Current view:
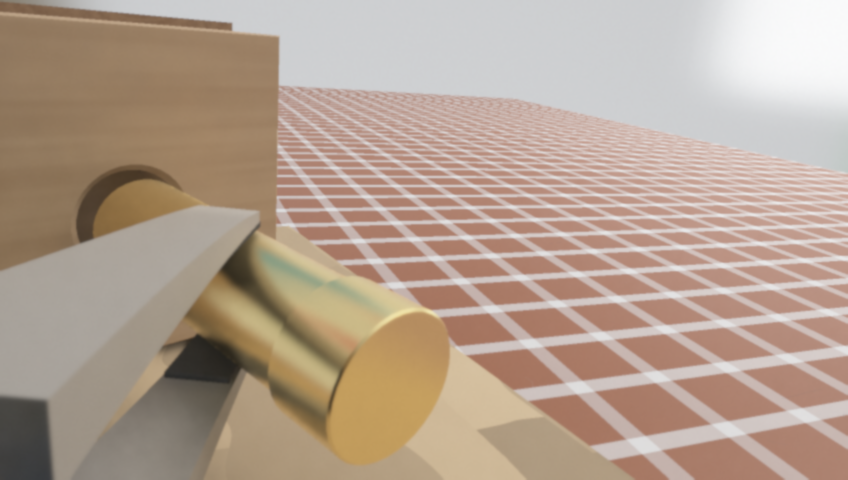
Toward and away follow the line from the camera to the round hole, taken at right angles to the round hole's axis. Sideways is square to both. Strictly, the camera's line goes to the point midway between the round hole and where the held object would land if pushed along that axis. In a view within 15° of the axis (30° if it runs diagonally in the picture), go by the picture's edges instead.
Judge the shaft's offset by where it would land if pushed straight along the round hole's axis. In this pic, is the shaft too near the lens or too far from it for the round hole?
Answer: Too near

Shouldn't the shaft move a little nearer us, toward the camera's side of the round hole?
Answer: No

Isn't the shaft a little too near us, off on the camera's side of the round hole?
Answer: Yes

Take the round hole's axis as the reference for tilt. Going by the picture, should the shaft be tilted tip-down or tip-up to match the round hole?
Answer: tip-down

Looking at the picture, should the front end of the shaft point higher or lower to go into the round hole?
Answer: lower

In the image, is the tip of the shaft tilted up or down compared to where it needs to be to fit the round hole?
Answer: up
